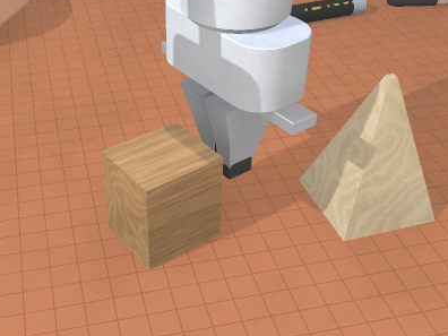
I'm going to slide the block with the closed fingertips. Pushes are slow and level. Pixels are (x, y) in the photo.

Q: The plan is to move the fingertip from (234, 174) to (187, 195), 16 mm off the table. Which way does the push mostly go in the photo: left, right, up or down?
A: left

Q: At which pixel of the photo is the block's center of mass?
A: (163, 194)

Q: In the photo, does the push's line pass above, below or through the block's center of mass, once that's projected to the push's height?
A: Through it

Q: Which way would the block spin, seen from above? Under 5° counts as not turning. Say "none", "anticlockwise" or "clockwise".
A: none
